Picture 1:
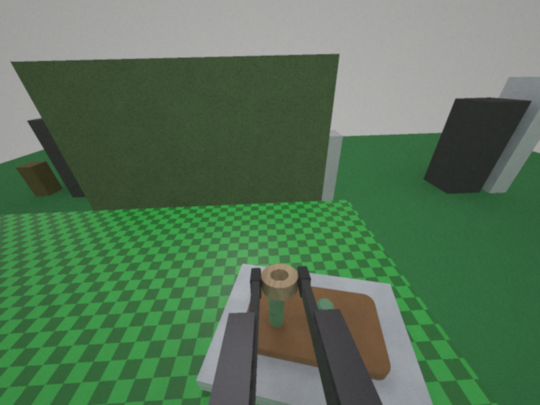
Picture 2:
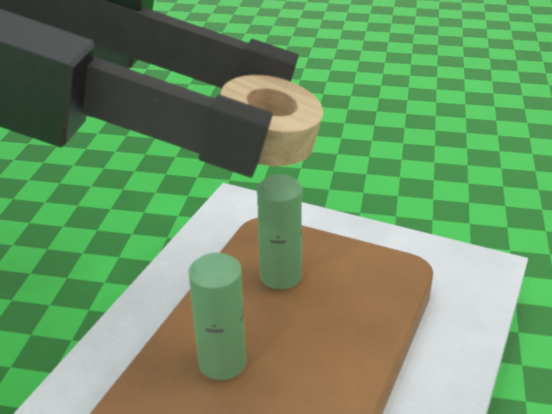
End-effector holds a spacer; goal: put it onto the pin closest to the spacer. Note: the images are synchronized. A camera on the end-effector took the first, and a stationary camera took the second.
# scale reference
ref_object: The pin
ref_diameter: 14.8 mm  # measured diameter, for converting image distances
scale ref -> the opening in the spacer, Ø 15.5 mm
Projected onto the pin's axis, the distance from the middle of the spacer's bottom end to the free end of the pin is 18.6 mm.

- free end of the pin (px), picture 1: (276, 296)
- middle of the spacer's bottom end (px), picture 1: (279, 286)
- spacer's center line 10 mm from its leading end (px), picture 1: (279, 277)
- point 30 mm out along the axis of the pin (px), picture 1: (275, 274)
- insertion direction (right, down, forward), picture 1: [0.02, 0.86, 0.52]
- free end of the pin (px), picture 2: (279, 183)
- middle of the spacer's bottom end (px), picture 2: (264, 136)
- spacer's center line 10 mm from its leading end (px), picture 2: (270, 108)
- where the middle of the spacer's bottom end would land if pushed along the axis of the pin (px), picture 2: (265, 186)
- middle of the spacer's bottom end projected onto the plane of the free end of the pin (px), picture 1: (279, 300)

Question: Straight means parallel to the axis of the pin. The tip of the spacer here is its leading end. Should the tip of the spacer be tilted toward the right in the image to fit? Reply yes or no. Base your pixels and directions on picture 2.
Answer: yes

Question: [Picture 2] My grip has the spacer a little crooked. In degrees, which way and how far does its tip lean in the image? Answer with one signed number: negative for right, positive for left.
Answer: 12°

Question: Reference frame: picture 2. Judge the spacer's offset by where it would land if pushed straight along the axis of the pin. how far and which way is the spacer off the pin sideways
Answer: 4.3 mm left

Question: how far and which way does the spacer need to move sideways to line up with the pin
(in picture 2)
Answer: 4.3 mm right

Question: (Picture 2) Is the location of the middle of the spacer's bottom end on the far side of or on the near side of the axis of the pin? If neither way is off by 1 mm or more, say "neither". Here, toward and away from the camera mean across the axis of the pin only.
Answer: near side

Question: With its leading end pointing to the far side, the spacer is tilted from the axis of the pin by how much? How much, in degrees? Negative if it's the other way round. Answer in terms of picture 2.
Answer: +3

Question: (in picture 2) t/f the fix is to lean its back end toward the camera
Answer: false

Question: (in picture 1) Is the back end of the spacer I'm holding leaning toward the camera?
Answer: No.

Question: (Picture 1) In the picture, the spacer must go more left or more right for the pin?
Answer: More left

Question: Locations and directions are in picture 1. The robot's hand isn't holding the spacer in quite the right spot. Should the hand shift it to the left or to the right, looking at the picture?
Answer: It should shift it to the left.
